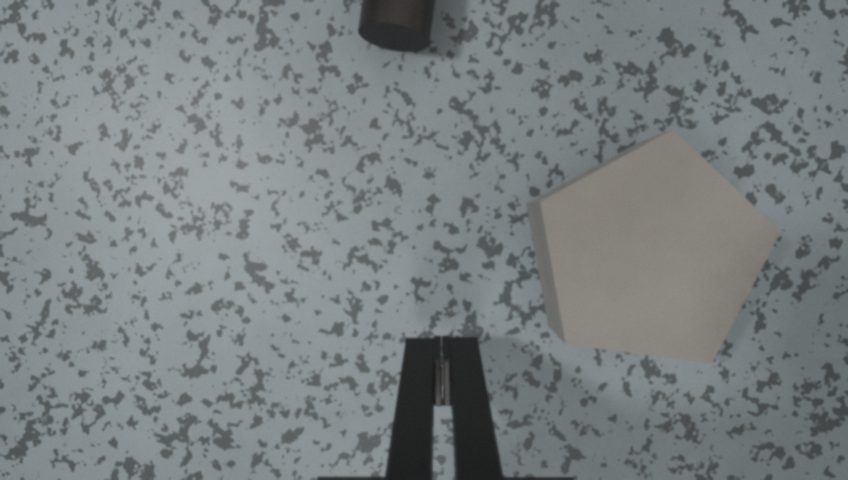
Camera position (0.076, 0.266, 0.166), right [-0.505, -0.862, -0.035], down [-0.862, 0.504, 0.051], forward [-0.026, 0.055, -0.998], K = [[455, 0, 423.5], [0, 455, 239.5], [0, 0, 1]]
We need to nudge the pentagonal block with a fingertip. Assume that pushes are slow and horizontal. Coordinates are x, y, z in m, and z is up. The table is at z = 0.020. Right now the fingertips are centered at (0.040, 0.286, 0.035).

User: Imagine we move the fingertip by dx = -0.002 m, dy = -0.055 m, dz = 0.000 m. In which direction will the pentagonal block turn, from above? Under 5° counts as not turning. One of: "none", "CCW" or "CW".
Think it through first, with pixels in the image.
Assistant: The push goes from (441, 356) to (613, 267).
In the image, it goes mostly right.
The center of mass is at (637, 252). Projected to the push's height, it's at (644, 253).
The push's line passes through the center of mass.
Pushing right, through the center of mass, slides it with almost no turn.
Answer: none
